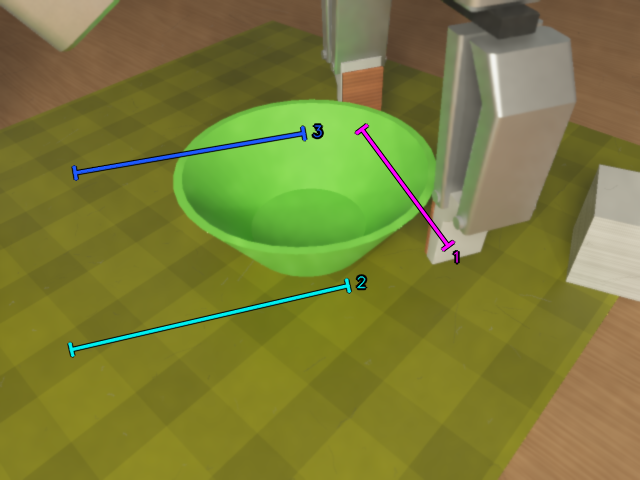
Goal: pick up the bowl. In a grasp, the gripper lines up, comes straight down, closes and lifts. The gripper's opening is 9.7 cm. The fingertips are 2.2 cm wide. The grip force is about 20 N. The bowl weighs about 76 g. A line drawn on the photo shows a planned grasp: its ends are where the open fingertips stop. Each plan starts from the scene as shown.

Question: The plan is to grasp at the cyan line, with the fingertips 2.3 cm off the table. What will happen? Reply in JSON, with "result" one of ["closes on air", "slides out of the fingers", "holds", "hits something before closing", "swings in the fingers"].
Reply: {"result": "hits something before closing"}

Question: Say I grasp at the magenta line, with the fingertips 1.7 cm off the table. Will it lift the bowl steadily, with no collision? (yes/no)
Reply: no

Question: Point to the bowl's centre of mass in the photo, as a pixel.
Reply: [307, 202]
